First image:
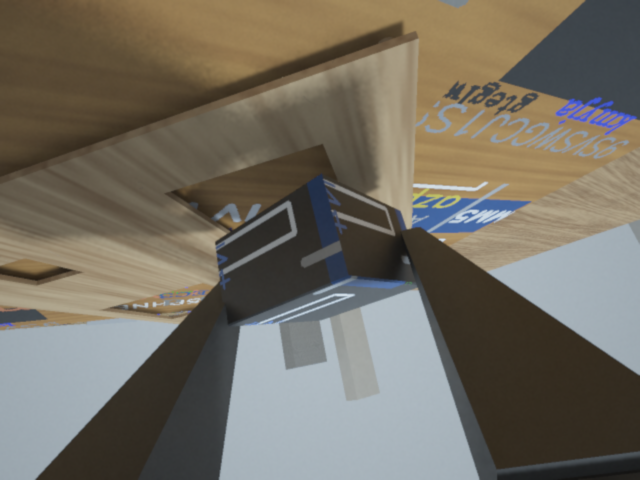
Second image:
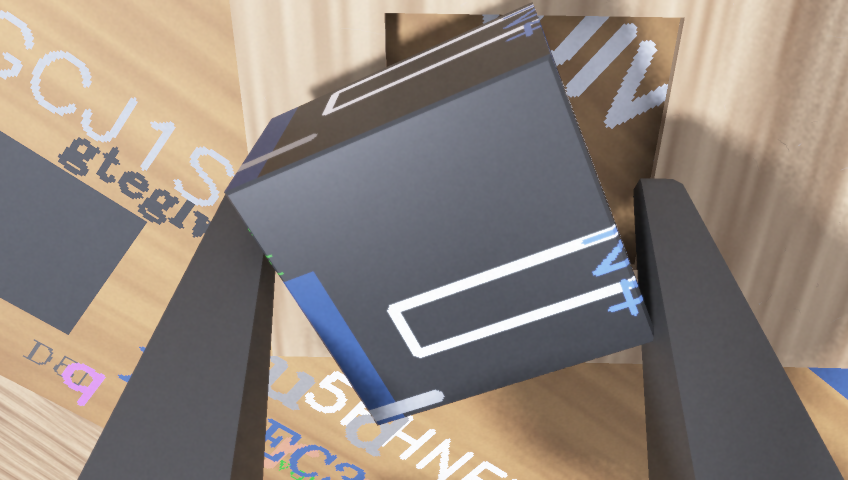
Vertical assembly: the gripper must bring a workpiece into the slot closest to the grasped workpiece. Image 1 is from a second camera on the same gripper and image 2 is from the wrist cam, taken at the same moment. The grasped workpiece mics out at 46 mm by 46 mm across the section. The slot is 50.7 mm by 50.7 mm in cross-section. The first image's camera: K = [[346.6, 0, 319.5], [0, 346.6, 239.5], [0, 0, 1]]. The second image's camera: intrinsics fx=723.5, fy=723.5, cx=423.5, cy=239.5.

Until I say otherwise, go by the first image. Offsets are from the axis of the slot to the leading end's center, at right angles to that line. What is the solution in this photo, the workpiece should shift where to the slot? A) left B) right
A
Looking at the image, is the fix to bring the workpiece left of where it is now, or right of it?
The fix is to bring it left.
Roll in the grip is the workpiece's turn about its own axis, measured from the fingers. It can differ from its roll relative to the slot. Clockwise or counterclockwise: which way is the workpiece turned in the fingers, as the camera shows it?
counterclockwise
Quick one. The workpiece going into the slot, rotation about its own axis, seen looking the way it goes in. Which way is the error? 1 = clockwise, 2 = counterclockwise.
2
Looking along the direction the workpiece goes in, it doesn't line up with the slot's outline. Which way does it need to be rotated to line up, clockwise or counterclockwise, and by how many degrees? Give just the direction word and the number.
clockwise 25
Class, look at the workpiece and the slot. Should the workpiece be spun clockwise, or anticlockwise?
clockwise
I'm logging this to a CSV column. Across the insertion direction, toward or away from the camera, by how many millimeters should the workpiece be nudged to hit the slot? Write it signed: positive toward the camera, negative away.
-3.4
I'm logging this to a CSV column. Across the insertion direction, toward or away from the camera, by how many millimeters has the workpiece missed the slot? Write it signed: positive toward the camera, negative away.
3.4
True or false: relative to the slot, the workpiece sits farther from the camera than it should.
False
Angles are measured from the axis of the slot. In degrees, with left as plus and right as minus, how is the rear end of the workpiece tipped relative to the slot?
-2°
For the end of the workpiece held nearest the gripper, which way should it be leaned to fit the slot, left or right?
left
